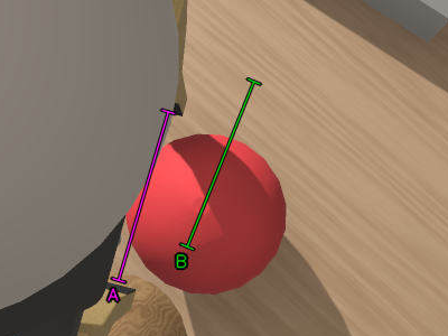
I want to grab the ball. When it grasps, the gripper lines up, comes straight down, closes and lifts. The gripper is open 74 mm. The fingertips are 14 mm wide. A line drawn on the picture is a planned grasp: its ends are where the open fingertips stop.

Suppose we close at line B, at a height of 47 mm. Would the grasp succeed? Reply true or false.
false
